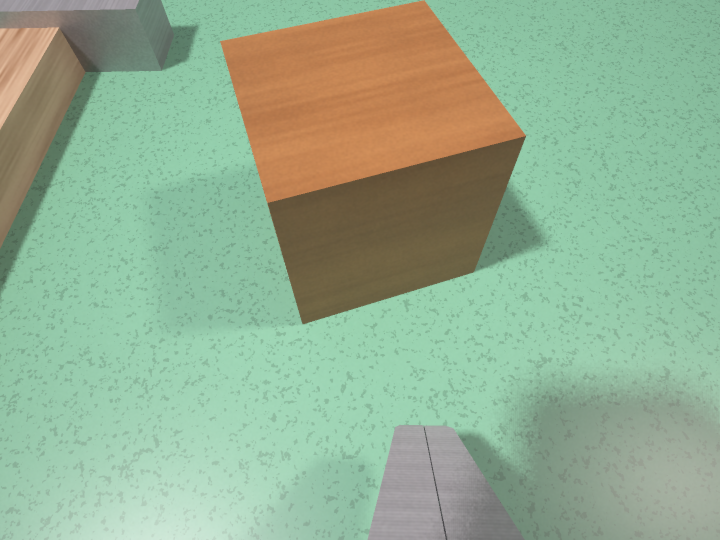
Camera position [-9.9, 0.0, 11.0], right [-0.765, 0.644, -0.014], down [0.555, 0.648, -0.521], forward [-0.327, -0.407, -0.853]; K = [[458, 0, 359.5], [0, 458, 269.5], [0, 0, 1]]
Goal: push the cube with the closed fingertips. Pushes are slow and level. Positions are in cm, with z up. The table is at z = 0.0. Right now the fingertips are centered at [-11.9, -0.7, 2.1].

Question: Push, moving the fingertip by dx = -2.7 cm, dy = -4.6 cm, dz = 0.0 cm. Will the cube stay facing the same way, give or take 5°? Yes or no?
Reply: Yes
